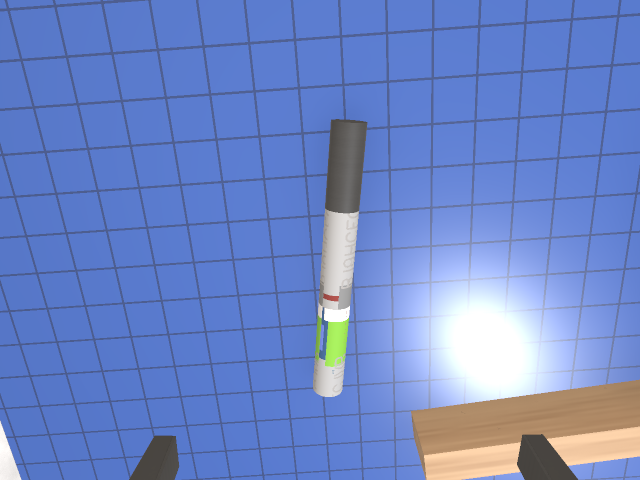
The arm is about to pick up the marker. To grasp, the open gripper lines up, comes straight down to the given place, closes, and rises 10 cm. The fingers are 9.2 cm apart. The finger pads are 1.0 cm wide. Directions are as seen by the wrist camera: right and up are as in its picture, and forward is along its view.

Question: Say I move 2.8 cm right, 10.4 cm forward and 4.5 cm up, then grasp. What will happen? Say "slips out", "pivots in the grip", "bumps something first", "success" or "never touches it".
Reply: success

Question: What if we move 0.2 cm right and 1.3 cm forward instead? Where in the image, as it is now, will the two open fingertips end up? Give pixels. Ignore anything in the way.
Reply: [197, 429] and [506, 428]

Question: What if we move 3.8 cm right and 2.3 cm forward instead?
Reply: [319, 418] and [607, 417]

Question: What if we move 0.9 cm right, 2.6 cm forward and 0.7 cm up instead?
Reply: [231, 391] and [514, 390]
